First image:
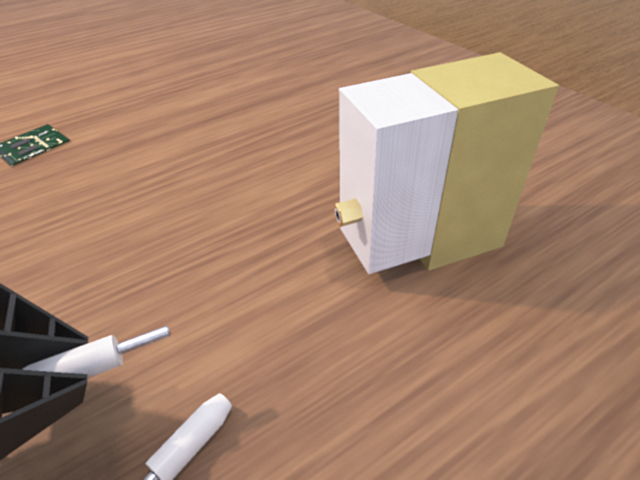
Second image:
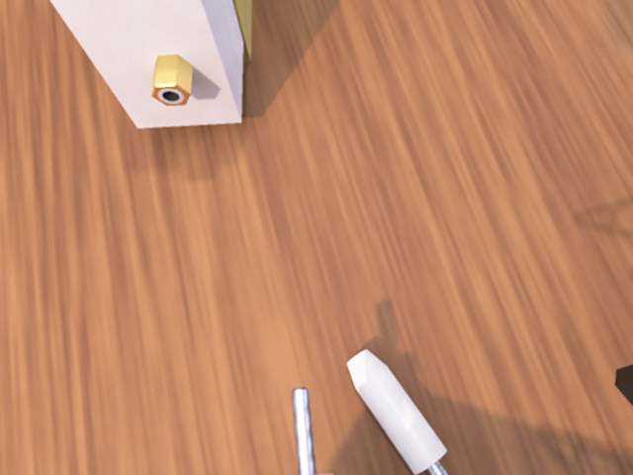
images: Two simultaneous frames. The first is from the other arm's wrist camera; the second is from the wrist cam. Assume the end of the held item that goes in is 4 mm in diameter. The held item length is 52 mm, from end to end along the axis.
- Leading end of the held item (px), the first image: x=169, y=330
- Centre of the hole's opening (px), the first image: x=337, y=215
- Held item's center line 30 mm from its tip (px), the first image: x=80, y=363
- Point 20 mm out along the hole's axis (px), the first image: x=295, y=227
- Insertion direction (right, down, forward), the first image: [0.94, -0.27, 0.23]
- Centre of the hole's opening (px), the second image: x=170, y=96
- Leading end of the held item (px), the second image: x=299, y=387
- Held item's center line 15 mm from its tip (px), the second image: x=306, y=462
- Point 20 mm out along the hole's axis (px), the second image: x=165, y=160
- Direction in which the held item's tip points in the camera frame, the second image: [-0.10, -0.93, 0.35]
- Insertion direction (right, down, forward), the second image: [-0.03, -0.94, 0.35]
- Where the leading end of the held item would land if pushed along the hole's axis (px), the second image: x=294, y=90
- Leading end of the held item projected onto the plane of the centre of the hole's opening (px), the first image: x=370, y=267
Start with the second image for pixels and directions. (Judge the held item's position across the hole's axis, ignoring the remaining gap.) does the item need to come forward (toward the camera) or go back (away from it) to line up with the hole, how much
back, 7 mm
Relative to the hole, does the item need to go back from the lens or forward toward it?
Back from the lens, 7 mm.
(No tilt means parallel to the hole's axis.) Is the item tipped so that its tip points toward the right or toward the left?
Its tip points toward the left.
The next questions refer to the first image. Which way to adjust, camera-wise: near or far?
Far.
